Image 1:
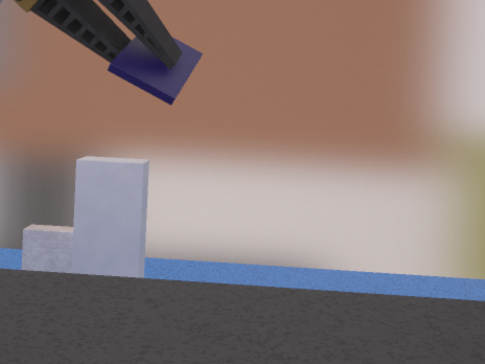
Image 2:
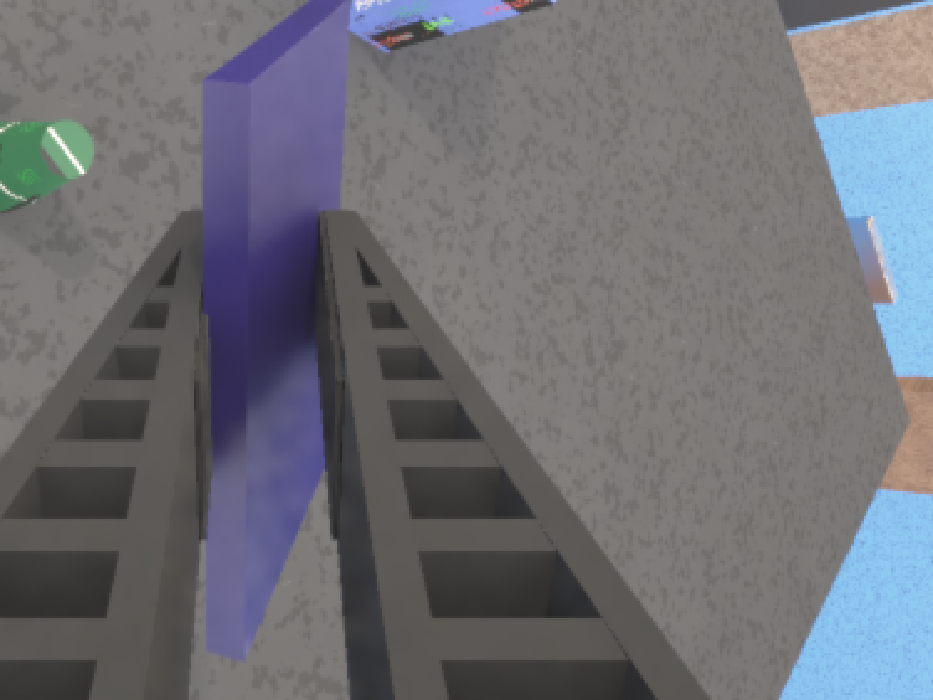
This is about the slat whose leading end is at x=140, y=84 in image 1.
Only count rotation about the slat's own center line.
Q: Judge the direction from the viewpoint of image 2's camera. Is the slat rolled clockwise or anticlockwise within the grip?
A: Clockwise

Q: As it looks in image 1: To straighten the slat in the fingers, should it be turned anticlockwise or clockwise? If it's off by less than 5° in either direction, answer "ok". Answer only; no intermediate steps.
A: Clockwise

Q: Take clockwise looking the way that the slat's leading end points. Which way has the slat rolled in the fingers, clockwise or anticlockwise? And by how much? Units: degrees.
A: Clockwise, 18°

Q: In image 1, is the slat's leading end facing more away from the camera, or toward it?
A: Toward

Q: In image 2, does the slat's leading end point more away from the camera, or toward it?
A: Away
